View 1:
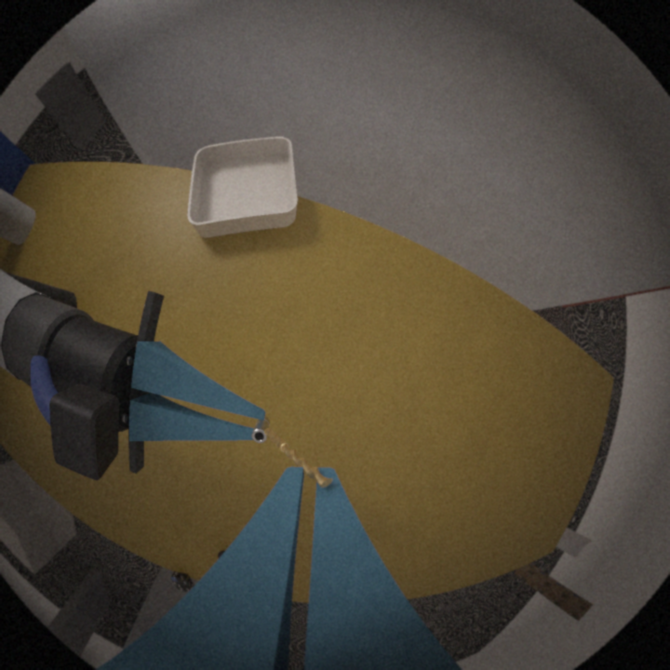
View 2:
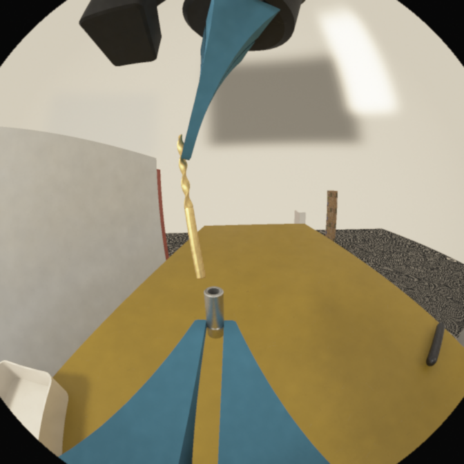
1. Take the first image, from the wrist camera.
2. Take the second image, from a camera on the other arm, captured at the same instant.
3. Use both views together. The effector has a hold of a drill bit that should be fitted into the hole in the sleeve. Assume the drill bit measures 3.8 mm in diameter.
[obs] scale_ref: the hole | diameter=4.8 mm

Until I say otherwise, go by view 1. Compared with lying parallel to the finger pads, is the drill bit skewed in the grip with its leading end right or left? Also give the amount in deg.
left, 27°
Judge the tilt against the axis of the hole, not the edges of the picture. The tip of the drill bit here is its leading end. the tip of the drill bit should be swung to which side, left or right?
right
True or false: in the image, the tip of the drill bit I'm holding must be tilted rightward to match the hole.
True
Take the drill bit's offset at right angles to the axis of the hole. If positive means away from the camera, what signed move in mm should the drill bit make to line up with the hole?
+5.3 mm
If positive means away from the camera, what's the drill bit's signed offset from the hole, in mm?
-5.3 mm
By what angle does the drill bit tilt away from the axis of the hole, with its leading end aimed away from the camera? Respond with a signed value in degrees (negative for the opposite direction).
12
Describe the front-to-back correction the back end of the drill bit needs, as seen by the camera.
Leaning away from the camera
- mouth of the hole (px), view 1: (259, 436)
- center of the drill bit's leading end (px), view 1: (267, 431)
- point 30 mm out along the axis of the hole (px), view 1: (250, 464)
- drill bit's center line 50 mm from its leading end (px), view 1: (307, 467)
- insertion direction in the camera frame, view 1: [-0.17, 0.01, 0.99]
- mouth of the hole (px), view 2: (213, 290)
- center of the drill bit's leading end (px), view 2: (201, 278)
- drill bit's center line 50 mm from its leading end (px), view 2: (182, 160)
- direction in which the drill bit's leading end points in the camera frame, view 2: [0.18, 0.98, -0.05]
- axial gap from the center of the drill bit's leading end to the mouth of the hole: 3.5 mm
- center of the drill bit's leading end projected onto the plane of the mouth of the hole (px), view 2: (202, 285)
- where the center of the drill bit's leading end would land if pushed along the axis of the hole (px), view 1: (268, 429)
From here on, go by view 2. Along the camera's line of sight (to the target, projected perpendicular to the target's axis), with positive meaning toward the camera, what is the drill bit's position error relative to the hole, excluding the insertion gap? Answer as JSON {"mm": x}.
{"mm": -4.5}
